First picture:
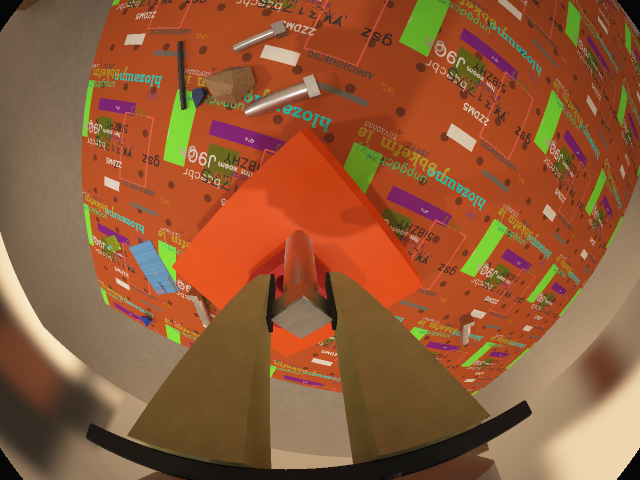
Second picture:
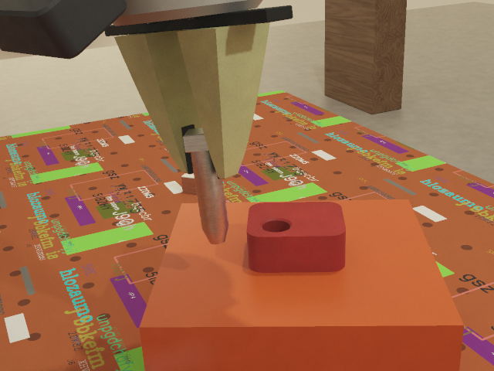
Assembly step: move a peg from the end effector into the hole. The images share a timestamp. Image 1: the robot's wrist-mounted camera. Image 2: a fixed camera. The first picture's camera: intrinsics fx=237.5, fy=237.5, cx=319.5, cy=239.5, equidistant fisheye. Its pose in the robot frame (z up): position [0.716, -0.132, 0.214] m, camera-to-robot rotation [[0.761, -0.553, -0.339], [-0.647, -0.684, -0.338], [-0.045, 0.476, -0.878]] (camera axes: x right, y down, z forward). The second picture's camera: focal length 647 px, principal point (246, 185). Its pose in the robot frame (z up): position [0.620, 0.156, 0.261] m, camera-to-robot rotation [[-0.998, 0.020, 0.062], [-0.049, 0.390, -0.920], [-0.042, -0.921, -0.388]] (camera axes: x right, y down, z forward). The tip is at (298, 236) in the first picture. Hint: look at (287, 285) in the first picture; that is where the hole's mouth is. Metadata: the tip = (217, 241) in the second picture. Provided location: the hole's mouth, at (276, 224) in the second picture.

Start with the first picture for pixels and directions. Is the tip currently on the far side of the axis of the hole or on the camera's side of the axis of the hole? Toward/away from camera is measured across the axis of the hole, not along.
Camera's side

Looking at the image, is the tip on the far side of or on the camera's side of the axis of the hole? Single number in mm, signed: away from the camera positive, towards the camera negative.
-40.5

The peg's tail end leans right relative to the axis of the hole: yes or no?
Yes

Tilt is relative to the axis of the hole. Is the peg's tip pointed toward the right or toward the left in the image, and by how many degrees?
Toward the left, 8°
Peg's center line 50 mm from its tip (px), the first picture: (300, 294)
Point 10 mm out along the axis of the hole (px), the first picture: (285, 294)
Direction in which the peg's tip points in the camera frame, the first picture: [-0.09, -0.50, 0.86]
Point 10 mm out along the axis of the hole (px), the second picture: (275, 209)
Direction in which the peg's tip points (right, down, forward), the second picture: [0.12, 0.95, 0.28]
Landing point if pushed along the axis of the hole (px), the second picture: (217, 244)
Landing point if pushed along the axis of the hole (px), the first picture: (299, 235)

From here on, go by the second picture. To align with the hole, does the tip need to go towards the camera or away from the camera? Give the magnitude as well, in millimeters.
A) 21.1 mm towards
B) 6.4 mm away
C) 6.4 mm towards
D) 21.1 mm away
D

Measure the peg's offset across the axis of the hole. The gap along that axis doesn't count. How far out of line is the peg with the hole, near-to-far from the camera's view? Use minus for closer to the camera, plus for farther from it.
-21.1 mm
